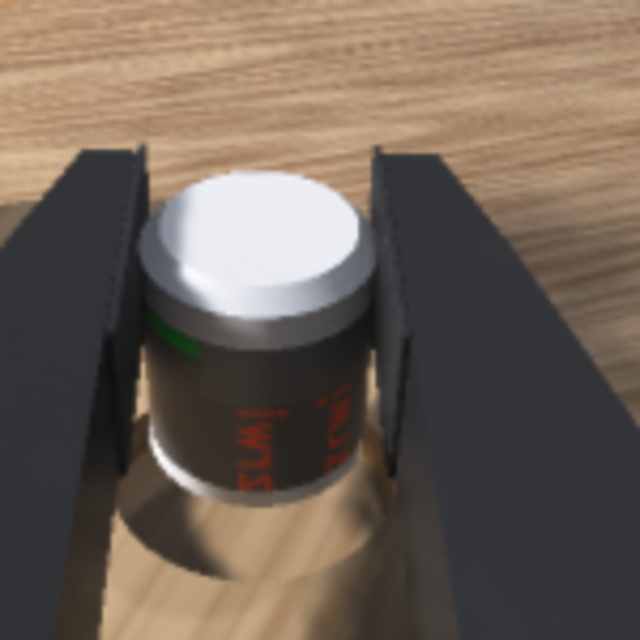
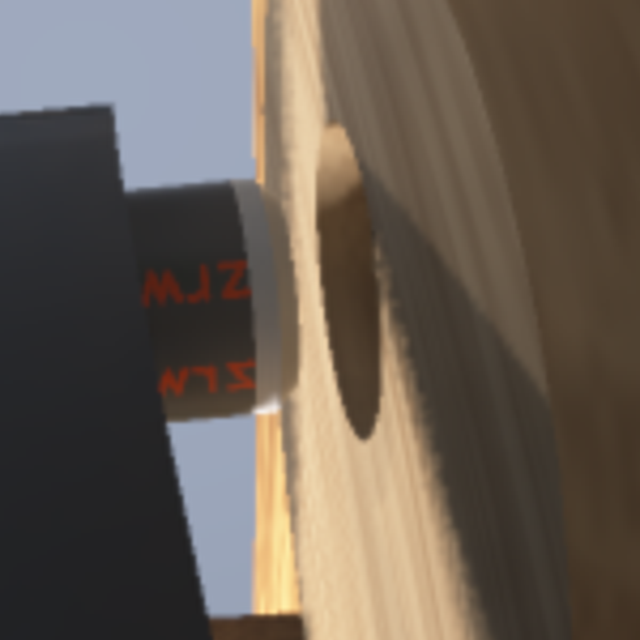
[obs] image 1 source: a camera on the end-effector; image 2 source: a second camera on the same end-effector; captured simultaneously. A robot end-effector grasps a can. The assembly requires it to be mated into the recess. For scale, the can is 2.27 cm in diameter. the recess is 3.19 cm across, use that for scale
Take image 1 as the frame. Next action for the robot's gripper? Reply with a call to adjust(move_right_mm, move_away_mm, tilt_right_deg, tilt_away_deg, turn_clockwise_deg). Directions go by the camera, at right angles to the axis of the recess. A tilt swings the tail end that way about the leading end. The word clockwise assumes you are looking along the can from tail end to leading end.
adjust(-0.6, 1.6, 0, 0, 0)
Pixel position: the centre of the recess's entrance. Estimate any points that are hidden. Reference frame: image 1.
(252, 472)
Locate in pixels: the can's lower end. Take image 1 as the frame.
(257, 442)
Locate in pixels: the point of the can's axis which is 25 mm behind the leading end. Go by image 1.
(258, 256)
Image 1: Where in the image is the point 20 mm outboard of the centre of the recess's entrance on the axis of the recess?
(252, 337)
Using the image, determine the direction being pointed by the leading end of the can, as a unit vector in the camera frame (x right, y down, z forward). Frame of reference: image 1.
[-0.03, 0.90, 0.44]
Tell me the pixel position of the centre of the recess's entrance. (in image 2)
(345, 280)
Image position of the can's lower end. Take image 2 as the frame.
(284, 292)
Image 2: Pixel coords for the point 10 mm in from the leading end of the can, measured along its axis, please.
(180, 303)
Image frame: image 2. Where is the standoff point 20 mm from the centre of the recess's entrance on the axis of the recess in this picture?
(143, 302)
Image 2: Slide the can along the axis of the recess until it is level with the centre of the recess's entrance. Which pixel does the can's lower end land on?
(349, 285)
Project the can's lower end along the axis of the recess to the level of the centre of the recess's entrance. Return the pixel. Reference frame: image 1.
(257, 482)
